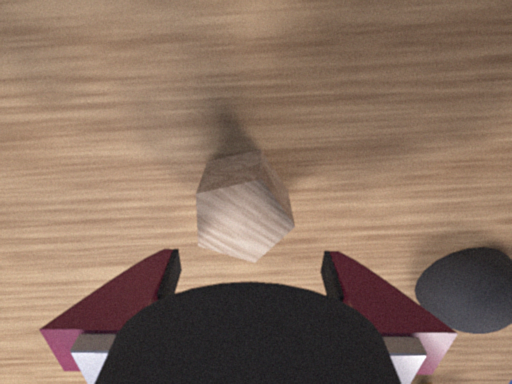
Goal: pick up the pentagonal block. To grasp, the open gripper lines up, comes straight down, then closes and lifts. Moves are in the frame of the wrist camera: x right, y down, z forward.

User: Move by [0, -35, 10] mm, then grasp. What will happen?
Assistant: It's held firmly, and lifts cleanly.
